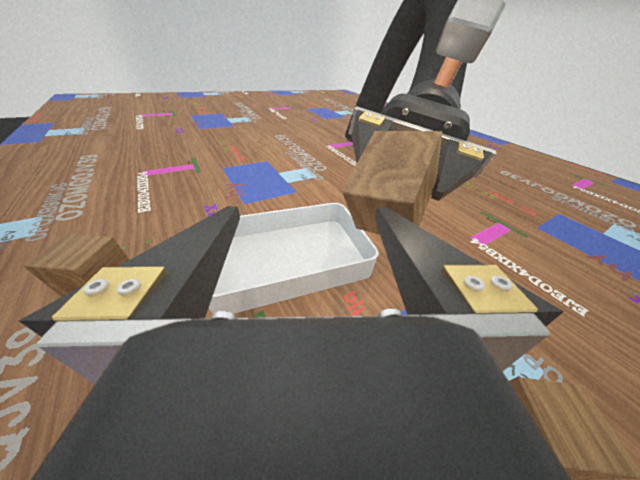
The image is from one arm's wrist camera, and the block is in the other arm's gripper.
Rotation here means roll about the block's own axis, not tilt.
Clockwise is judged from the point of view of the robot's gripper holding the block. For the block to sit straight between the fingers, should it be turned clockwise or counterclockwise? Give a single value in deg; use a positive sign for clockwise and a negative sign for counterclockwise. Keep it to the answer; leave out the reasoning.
-20.5
